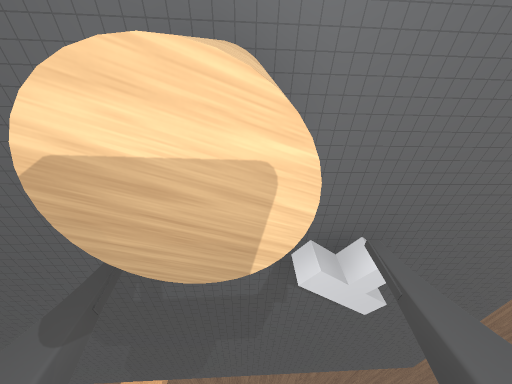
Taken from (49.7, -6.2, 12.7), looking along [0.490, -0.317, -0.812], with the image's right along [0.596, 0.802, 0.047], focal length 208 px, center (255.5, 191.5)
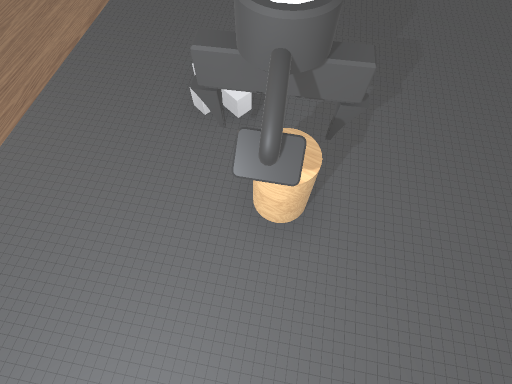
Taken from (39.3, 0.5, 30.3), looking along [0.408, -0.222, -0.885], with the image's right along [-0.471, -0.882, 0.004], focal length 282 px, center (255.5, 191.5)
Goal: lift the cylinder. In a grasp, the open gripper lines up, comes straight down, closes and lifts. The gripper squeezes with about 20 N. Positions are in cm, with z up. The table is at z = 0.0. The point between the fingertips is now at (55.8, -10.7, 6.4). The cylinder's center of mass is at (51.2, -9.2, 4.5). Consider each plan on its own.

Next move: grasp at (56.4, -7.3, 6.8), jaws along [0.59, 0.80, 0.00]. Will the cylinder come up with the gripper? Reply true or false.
false

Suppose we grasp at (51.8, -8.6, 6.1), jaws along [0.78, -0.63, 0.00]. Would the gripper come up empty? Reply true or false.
false

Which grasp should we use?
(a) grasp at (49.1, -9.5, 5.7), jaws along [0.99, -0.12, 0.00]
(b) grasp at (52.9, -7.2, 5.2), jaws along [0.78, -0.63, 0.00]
(a)

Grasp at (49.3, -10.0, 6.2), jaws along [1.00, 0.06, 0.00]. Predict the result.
It's held firmly, and lifts cleanly.

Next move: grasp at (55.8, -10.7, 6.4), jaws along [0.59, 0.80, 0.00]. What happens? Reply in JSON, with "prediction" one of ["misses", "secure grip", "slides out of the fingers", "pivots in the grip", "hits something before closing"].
{"prediction": "misses"}

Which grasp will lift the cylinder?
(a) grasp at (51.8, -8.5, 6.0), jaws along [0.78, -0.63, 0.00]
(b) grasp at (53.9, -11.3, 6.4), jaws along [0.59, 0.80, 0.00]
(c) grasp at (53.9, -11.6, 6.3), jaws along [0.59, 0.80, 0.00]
(a)

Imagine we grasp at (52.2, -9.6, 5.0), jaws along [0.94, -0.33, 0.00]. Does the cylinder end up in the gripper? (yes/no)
yes

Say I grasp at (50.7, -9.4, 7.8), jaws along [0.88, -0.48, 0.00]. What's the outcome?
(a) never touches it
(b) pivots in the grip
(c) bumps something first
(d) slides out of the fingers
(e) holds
e

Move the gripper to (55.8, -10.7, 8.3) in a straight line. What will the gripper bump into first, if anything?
Nothing
